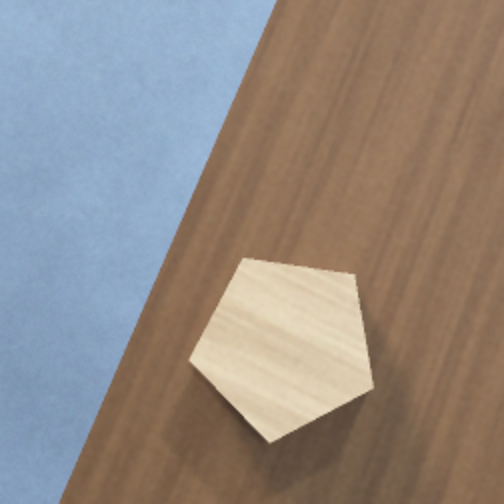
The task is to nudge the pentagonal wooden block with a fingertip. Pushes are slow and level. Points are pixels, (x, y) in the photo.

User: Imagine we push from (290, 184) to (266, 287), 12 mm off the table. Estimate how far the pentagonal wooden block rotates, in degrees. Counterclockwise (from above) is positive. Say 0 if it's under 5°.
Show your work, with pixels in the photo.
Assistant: In the photo, it goes mostly down.
The center of mass is at (289, 344).
The push's line passes left of the center of mass.
Pushing down, left of the center of mass, turns it counterclockwise.
Answer: 10
